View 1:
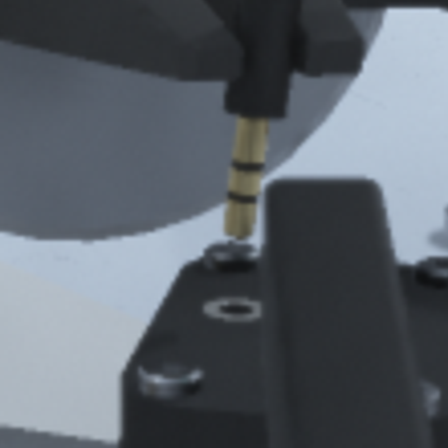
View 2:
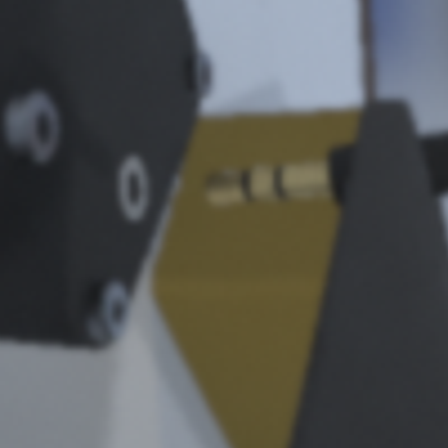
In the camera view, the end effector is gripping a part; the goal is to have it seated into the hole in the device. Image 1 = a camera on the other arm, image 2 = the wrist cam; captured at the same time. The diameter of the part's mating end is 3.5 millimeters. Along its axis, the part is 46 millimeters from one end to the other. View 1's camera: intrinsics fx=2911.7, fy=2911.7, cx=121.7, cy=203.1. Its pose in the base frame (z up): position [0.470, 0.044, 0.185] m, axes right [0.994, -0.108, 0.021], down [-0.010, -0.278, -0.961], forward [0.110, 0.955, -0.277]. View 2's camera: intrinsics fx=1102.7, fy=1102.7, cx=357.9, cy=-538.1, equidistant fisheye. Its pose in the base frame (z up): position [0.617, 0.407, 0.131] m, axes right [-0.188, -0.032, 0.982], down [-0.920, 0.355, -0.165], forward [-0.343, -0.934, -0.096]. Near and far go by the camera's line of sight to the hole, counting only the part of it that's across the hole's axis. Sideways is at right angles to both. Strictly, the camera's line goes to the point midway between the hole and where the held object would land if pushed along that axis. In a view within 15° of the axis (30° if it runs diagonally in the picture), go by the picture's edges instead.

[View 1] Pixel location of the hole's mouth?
(236, 309)
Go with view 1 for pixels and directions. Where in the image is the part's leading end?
(237, 236)
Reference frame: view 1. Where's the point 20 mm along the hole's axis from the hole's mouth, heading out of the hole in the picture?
(242, 133)
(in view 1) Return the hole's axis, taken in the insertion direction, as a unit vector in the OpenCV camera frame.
[-0.02, 0.96, 0.28]
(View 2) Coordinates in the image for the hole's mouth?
(133, 188)
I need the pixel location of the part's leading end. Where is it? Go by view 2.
(209, 188)
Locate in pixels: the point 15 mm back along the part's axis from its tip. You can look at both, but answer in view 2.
(347, 176)
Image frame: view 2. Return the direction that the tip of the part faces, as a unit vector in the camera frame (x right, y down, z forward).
[-0.96, 0.25, 0.14]
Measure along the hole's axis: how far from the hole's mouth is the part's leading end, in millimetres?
8 mm
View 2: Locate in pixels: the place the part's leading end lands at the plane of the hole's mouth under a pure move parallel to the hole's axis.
(134, 188)
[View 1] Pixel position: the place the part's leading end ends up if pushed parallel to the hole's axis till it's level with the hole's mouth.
(235, 310)
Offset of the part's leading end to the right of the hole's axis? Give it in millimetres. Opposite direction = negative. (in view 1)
0
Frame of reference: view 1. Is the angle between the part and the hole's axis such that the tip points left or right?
Left
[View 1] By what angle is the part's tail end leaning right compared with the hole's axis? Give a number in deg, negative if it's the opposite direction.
6
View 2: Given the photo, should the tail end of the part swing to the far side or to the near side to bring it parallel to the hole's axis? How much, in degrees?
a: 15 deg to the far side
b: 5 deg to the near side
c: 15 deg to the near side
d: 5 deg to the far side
d
